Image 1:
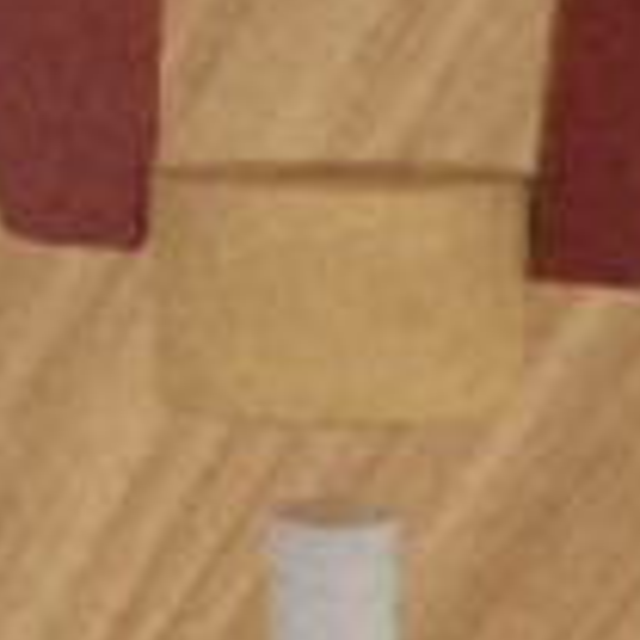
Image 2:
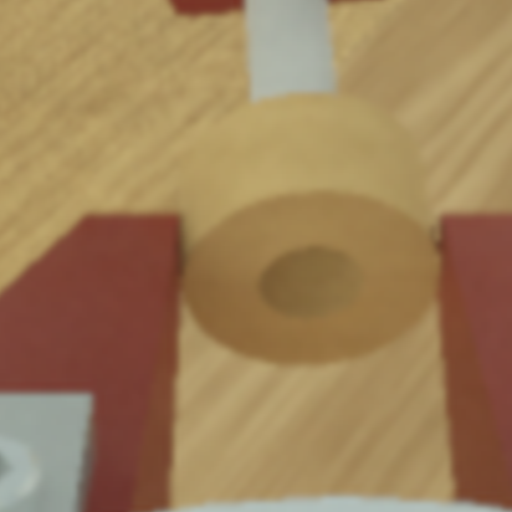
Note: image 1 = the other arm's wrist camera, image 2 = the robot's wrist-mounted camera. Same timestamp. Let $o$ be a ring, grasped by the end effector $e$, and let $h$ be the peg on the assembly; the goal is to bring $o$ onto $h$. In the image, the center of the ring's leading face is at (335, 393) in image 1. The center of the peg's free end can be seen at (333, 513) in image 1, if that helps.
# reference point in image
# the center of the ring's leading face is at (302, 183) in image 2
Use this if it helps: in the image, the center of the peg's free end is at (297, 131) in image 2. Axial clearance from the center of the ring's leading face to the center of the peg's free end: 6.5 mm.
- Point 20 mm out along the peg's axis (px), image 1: (343, 120)
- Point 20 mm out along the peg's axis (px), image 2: (312, 310)
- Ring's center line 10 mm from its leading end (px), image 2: (310, 273)
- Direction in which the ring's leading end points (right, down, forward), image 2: [-0.05, -0.76, 0.65]
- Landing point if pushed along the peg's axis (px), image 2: (297, 129)
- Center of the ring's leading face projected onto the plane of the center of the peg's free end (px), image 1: (332, 514)

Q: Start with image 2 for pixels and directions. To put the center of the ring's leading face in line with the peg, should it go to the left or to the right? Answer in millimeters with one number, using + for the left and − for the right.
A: 0.0
